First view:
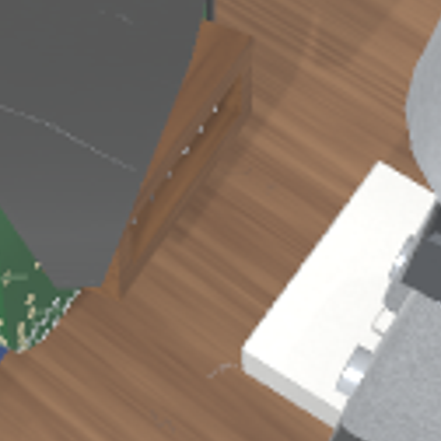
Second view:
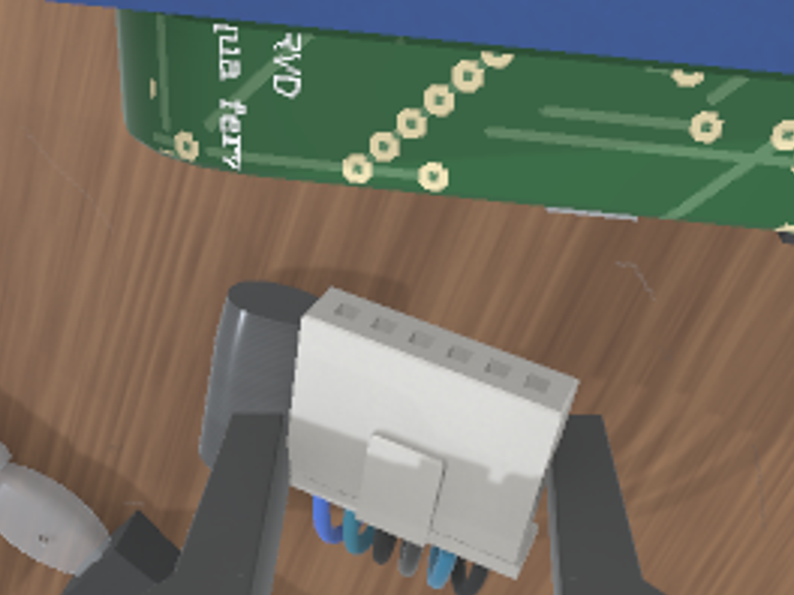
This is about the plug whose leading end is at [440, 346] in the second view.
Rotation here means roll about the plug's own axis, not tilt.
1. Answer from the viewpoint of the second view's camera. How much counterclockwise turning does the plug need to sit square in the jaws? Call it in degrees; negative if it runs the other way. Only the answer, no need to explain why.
20
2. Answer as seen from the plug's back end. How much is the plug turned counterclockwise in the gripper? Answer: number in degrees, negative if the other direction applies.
20
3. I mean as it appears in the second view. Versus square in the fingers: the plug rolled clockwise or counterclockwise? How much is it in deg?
20° clockwise
